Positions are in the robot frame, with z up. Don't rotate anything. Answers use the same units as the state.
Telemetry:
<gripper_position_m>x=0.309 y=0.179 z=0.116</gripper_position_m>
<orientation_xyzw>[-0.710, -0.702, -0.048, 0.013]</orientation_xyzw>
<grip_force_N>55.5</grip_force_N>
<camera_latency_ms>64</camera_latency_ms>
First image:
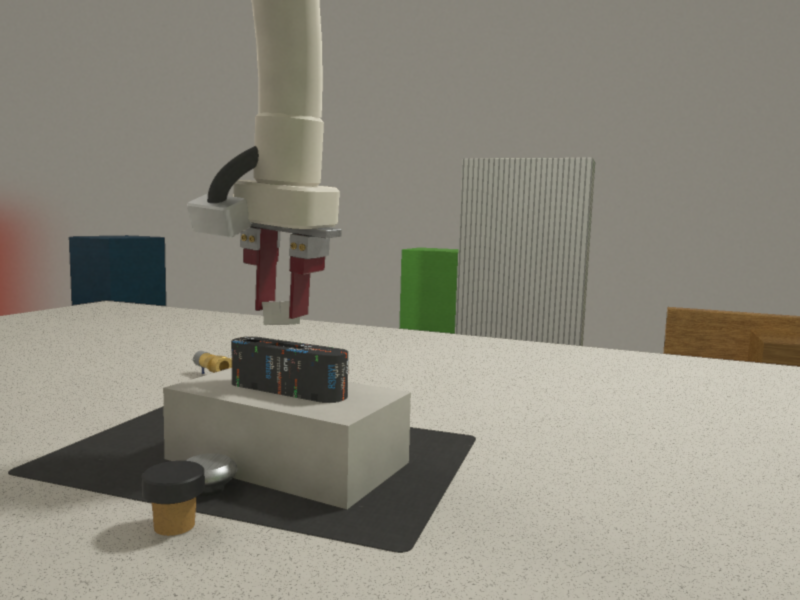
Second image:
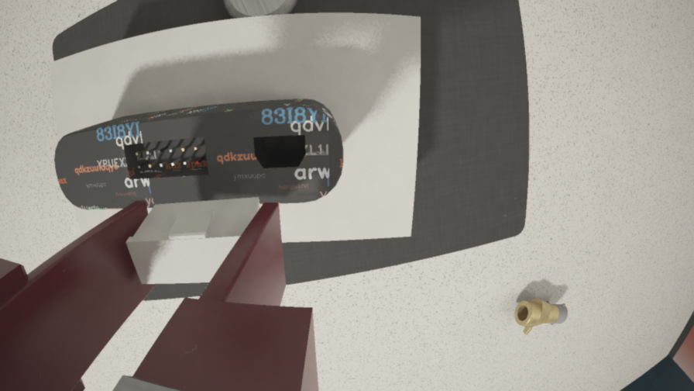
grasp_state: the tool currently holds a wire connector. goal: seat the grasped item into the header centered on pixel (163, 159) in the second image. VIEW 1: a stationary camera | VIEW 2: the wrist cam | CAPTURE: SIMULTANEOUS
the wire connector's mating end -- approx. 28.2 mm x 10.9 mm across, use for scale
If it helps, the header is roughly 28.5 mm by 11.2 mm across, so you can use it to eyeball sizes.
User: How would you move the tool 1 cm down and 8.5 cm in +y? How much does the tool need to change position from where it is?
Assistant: x=0.000 y=0.085 z=-0.010
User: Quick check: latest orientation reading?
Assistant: [-0.710, -0.702, -0.048, 0.013]
